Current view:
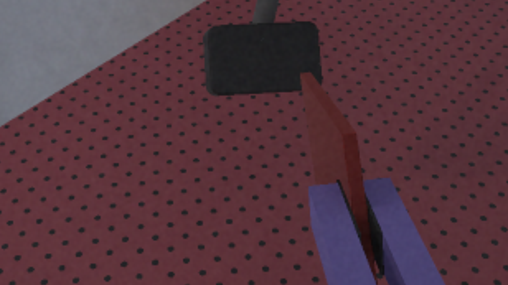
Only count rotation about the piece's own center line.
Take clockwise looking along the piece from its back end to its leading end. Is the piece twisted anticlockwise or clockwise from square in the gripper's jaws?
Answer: anticlockwise
